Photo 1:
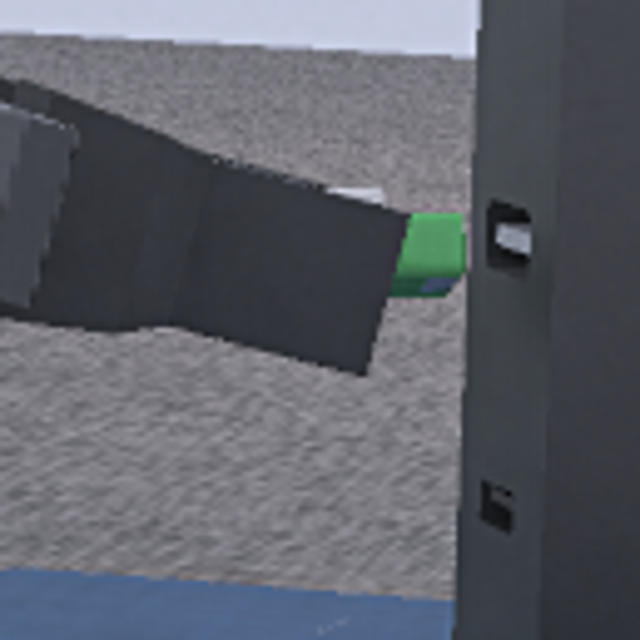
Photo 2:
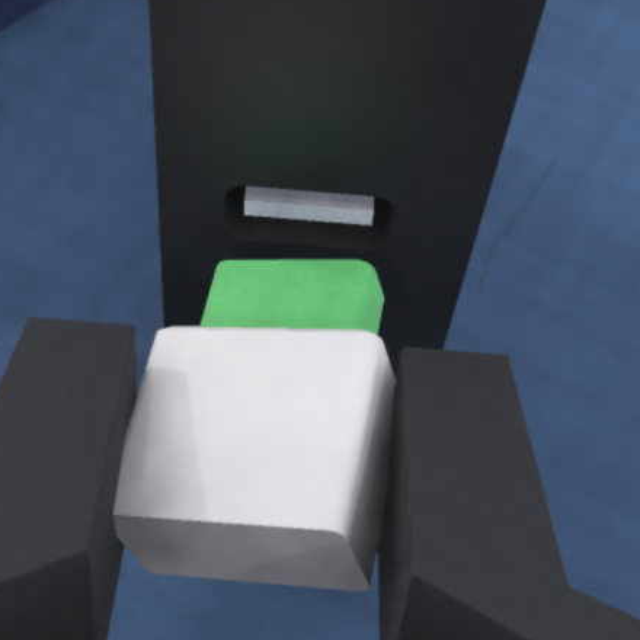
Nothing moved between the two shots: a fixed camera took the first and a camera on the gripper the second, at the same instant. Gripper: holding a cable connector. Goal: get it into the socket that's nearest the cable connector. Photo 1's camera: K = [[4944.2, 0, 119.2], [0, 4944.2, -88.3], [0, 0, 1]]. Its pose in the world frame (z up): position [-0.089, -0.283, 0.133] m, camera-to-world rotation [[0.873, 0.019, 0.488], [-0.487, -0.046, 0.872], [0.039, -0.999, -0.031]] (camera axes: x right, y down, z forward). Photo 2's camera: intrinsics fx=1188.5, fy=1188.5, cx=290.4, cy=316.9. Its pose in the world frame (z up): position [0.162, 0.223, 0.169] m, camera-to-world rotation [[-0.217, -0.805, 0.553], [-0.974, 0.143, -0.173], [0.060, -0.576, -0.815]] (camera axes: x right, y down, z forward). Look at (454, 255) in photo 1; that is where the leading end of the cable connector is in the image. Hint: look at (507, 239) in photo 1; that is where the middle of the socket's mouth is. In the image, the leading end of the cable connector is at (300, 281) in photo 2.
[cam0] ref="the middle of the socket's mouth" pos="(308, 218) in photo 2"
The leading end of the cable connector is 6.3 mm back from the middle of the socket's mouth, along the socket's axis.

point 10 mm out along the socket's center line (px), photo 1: (426, 238)
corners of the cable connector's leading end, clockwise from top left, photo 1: (464, 209), (467, 273), (445, 300), (442, 238)
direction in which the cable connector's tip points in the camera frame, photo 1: [0.99, 0.00, 0.10]
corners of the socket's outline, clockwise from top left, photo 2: (224, 184), (397, 198), (387, 251), (223, 238)
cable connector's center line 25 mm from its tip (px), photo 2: (246, 513)
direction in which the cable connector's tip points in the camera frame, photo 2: [0.19, -0.82, 0.54]
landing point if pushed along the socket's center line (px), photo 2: (303, 231)
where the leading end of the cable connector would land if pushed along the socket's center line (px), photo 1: (506, 256)

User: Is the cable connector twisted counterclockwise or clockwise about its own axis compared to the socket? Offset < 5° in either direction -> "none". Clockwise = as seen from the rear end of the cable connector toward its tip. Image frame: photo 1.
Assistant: counterclockwise

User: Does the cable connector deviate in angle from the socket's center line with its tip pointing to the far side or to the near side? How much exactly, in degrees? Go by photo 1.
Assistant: near side, 8°

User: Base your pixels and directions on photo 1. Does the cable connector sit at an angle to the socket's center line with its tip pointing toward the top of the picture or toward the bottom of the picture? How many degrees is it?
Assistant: up, 1°

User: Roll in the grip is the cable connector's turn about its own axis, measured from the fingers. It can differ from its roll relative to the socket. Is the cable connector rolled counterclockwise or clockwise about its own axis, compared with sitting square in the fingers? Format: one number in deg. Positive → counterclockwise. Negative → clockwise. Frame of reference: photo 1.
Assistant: 18

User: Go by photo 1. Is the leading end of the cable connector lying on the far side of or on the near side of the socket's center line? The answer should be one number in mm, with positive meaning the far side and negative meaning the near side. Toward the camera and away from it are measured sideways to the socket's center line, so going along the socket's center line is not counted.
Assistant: 0.5

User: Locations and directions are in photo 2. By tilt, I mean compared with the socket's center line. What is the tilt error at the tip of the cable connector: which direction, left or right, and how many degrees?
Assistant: Right, 8°

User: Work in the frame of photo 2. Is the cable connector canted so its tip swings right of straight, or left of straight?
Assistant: Right
